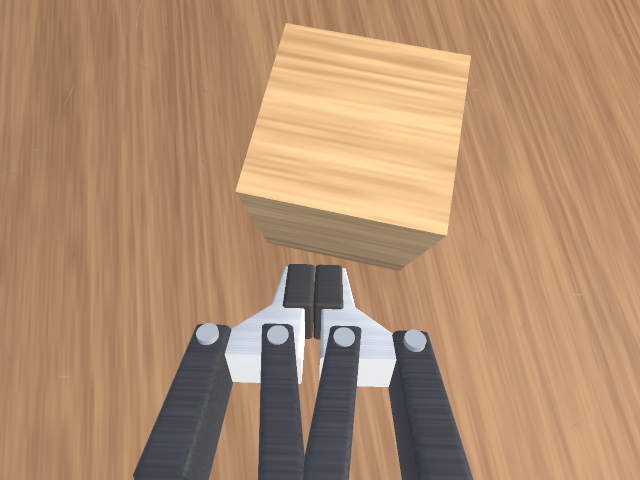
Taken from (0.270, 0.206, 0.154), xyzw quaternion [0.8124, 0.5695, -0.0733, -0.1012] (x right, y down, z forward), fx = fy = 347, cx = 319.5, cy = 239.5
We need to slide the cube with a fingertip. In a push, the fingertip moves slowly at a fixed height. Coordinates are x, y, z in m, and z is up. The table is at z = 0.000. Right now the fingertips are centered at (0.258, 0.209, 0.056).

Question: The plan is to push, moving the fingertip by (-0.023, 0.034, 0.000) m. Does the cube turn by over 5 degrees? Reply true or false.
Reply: true

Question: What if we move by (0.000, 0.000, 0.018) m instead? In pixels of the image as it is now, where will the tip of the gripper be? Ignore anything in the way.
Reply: (313, 272)

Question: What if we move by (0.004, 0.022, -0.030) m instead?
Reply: (377, 282)

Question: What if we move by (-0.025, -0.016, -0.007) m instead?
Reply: (239, 227)

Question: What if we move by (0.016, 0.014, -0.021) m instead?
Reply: (371, 320)

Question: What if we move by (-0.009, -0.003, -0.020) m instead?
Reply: (298, 268)

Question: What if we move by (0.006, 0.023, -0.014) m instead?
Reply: (390, 280)

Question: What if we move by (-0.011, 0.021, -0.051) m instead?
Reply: (353, 257)

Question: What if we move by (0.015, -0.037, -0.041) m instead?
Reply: (237, 366)
